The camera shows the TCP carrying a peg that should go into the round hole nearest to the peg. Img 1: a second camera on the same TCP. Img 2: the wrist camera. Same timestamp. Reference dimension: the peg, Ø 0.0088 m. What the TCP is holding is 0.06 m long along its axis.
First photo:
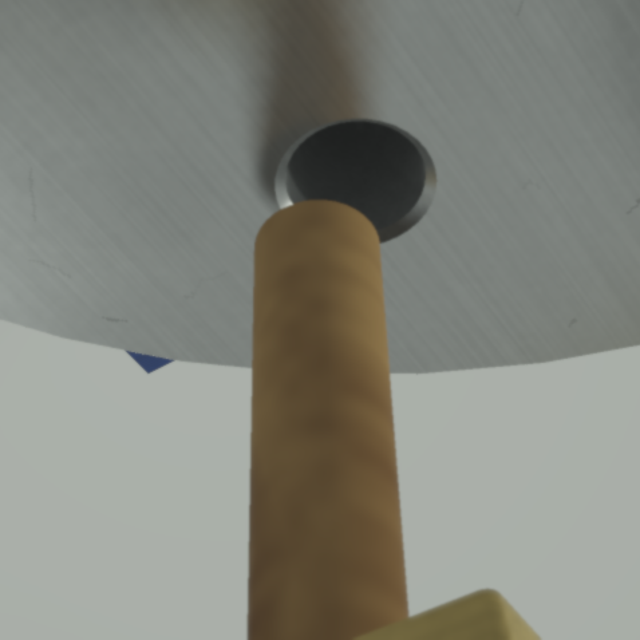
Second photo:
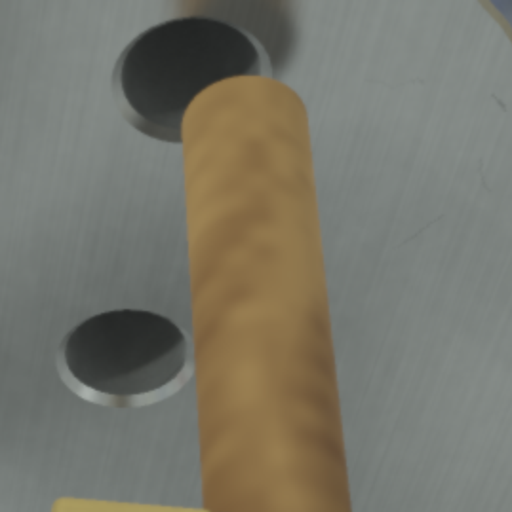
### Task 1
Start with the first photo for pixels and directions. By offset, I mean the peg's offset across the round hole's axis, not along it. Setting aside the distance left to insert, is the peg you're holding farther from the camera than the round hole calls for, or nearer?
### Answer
Farther

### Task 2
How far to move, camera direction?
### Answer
2.0 mm toward the camera.

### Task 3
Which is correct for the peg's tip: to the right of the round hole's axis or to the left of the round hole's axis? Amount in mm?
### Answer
Left, 2.9 mm

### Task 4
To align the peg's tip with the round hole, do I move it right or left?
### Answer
Right
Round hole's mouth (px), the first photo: [355, 185]
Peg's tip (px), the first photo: [316, 249]
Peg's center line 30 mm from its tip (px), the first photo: [327, 596]
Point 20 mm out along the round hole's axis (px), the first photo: [368, 382]
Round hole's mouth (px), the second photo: [191, 81]
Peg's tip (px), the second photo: [244, 125]
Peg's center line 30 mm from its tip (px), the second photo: [271, 441]
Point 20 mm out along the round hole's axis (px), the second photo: [203, 275]
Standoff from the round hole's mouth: 4.6 mm
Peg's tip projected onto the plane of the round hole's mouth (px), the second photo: [241, 83]
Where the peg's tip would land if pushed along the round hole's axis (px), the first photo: [315, 209]

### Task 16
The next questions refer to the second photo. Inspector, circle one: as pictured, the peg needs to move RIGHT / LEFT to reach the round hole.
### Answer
Left

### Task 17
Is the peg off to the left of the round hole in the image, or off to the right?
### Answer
It's off to the right.
